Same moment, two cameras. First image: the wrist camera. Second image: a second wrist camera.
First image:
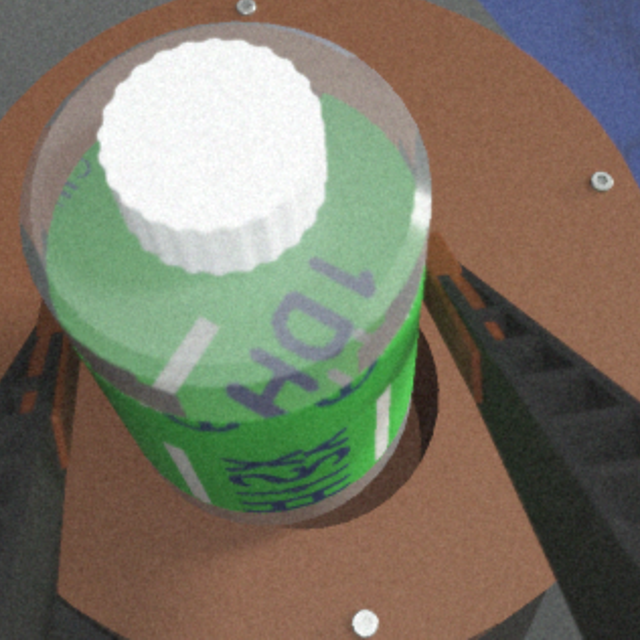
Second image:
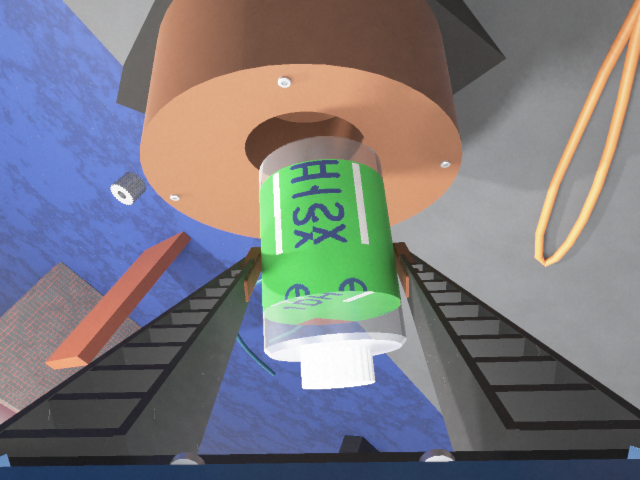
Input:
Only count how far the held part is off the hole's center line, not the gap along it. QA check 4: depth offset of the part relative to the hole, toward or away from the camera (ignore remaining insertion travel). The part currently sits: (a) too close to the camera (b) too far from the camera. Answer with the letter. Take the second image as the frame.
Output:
a
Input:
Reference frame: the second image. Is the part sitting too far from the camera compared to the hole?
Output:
No
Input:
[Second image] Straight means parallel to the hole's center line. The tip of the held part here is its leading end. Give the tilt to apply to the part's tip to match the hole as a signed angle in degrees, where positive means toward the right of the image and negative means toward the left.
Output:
+3°
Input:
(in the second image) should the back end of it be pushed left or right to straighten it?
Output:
left
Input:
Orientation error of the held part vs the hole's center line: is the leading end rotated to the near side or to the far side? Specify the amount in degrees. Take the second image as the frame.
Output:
Near side, 1 deg
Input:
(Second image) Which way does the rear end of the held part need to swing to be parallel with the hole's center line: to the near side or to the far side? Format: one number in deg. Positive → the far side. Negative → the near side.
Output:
-1
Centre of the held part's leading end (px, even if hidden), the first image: (270, 382)
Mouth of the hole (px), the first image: (300, 386)
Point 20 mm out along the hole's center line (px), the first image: (300, 353)
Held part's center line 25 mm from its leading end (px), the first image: (259, 335)
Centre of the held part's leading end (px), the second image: (319, 169)
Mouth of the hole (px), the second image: (305, 151)
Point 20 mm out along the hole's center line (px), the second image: (306, 189)
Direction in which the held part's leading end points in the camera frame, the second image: [-0.08, -0.92, 0.38]
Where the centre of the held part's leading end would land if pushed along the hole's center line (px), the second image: (319, 148)
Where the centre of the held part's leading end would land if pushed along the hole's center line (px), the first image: (271, 399)
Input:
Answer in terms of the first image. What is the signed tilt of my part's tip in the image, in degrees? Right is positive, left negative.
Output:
3°
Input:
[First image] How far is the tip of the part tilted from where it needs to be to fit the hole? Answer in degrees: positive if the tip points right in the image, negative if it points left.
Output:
+3°
